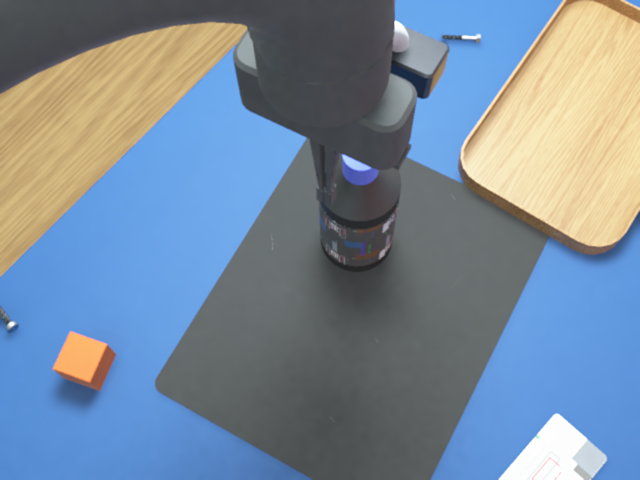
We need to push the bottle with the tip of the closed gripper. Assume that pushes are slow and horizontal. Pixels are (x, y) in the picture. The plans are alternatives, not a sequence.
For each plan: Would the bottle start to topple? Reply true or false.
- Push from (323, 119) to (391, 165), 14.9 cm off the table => true
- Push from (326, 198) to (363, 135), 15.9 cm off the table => true
